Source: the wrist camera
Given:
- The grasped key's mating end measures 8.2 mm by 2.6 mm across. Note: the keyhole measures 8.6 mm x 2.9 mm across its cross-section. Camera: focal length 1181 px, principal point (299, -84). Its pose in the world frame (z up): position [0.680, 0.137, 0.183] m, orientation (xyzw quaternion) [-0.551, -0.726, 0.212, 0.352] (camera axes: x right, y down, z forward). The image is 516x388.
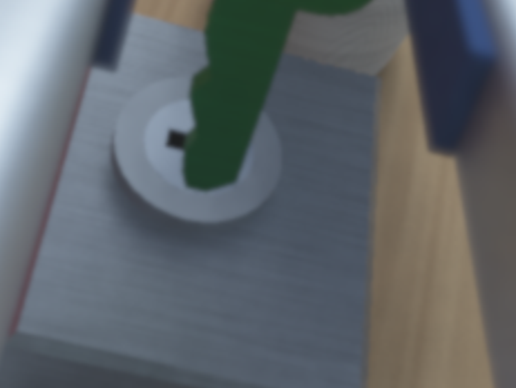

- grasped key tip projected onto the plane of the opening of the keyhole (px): (177, 229)
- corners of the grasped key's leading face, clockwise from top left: (188, 169), (209, 174), (206, 192), (185, 188)
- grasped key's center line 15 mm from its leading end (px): (223, 98)

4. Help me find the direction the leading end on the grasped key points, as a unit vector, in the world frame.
[0.02, 0.05, -1.00]
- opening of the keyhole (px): (199, 145)
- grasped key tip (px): (197, 181)
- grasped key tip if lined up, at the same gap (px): (218, 96)

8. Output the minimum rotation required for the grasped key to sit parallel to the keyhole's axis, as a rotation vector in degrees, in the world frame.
[-3, 1, 0]

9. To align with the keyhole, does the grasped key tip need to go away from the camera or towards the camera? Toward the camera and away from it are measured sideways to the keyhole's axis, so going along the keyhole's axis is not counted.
away

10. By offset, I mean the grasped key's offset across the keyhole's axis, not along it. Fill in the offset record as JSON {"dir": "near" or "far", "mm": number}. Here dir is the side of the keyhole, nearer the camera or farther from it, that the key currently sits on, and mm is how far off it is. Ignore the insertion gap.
{"dir": "near", "mm": 13}

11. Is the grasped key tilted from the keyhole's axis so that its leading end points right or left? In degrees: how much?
3° right

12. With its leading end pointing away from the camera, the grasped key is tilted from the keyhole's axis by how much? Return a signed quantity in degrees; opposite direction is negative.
-1
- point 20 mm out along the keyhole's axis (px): (237, 48)
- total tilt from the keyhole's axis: 3°
